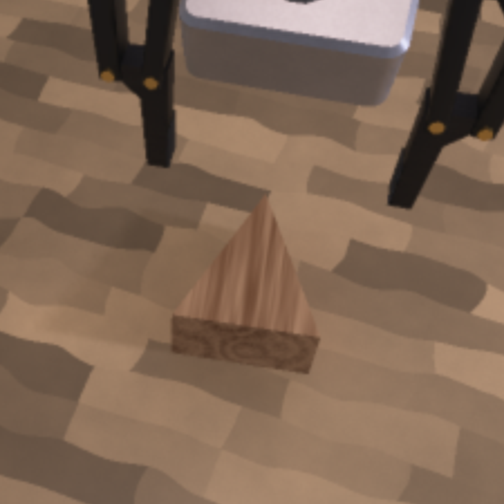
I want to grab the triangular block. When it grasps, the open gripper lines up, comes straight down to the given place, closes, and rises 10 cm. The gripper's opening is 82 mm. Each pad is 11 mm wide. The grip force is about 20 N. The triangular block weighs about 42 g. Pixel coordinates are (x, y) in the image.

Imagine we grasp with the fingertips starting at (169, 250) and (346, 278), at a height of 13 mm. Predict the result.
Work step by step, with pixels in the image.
Way in: clear.
The fingers overlap it by 19 mm from their tips.
Width at the pads: 26 mm
Once gripped, the pads press on it about 25° from head-on.
Weight: about 42 g
Center of mass: (249, 299), 22 mm horizontally from the middle of where it's gripped
The pads can hold that.
Answer: It's held firmly, and lifts cleanly.
